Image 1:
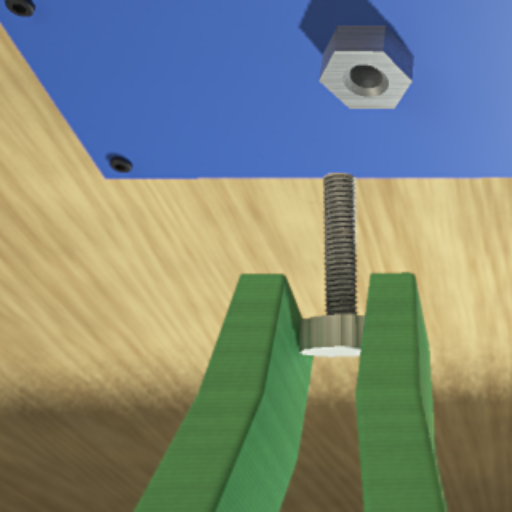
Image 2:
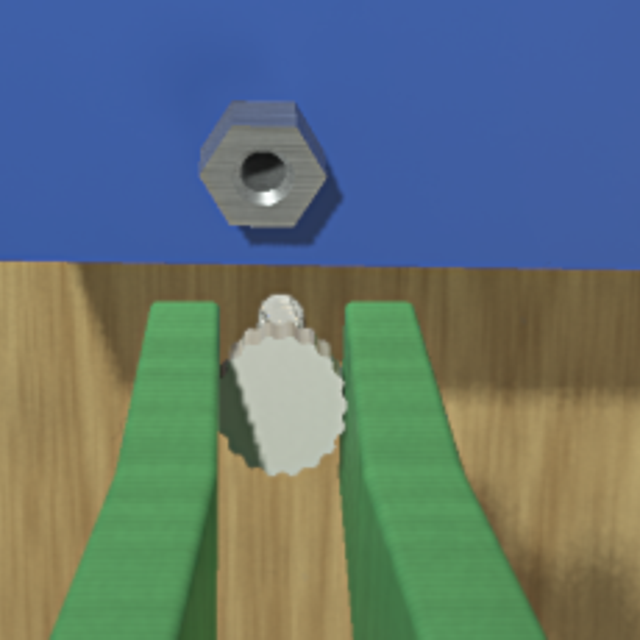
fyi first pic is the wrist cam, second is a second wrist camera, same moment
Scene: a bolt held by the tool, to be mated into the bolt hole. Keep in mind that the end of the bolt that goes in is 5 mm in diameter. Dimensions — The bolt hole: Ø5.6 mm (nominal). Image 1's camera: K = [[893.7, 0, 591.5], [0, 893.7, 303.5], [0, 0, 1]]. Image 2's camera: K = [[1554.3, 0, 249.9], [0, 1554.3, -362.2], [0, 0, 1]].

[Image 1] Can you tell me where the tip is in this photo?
[339, 177]
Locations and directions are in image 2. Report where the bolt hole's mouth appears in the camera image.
[263, 176]
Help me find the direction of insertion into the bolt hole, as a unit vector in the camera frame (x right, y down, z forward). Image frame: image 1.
[-0.05, -0.87, 0.50]
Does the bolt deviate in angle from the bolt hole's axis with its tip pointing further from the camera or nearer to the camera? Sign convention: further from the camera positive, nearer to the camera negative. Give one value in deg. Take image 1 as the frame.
-19
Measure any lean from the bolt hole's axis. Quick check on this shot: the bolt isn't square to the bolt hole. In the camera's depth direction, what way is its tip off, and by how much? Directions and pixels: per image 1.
Toward the camera, 19°
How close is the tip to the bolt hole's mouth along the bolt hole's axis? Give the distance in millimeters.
22.8 mm
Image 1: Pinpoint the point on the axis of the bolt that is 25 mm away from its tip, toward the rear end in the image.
[341, 338]
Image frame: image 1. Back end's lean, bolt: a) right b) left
a
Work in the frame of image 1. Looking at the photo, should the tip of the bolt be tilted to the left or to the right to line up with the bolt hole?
To the right.
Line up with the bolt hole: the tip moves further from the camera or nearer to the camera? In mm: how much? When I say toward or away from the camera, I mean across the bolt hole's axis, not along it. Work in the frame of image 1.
further, 2.4 mm
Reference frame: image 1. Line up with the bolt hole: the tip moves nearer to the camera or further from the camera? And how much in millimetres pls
further, 2.4 mm
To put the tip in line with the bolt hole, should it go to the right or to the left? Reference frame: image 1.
right
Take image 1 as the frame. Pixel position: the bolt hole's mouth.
[365, 81]
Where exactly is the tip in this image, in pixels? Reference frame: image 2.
[281, 317]
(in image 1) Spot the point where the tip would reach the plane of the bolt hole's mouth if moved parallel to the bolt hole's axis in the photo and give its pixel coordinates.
[352, 68]
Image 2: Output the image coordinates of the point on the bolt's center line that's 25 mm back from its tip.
[280, 398]
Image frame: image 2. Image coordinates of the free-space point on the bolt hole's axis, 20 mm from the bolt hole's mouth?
[265, 278]
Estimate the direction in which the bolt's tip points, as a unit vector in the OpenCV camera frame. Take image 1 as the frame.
[-0.06, -0.98, 0.17]
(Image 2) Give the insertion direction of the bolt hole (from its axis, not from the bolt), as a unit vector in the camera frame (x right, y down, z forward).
[-0.01, -0.21, 0.98]
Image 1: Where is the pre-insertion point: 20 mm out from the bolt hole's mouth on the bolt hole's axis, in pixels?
[355, 174]
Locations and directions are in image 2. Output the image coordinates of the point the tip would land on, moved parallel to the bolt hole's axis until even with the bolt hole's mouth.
[276, 197]
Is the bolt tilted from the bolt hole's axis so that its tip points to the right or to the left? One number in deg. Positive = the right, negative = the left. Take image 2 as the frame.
1
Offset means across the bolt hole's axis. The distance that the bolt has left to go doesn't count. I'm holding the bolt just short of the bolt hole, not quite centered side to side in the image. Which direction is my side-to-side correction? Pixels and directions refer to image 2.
Leftward.
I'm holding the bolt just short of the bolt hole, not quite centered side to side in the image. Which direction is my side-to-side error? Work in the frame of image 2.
Rightward.
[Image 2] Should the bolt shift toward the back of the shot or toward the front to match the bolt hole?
Toward the front
